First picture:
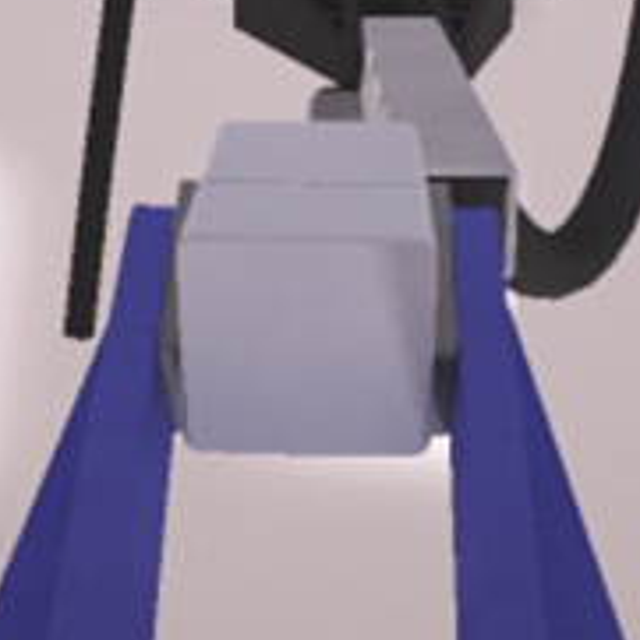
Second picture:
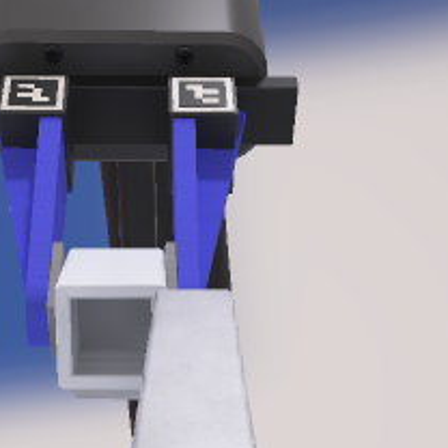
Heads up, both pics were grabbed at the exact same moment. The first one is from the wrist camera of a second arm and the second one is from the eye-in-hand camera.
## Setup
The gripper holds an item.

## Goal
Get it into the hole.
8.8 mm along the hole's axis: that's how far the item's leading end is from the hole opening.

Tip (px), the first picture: [455, 224]
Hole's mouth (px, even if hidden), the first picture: [317, 213]
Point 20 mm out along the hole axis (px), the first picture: [321, 159]
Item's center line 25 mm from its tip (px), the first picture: [435, 165]
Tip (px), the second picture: [193, 327]
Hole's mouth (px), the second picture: [111, 338]
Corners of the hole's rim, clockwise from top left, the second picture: [69, 298], [151, 298], [152, 376], [72, 376]
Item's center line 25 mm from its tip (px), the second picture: [193, 363]
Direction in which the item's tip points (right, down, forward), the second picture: [-0.01, -0.32, 0.95]
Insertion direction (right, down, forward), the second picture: [-0.05, -0.34, 0.94]
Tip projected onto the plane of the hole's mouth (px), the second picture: [192, 315]
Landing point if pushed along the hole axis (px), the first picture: [461, 252]

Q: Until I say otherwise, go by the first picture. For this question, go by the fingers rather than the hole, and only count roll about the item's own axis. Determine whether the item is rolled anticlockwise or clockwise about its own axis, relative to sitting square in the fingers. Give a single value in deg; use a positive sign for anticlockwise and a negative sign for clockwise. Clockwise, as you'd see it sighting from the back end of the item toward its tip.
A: 0

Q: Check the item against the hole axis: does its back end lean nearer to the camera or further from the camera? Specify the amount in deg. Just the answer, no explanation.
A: 1° further

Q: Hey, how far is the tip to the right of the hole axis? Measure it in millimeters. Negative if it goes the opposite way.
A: 16.0

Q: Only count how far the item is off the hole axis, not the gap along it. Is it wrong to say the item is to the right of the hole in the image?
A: No

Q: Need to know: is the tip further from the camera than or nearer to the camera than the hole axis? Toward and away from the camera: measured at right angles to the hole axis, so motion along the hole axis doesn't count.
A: Further

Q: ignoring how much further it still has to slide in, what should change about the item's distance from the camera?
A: make it closer

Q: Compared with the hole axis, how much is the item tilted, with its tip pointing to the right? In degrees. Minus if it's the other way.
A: 2

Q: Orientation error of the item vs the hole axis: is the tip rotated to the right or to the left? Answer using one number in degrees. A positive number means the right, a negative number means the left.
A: 2

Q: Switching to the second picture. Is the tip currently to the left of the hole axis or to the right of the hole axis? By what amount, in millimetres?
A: 16.4 mm right

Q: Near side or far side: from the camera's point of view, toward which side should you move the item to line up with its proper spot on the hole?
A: Far side

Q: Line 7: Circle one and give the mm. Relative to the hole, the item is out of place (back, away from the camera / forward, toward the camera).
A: Forward, toward the camera, 4.9 mm
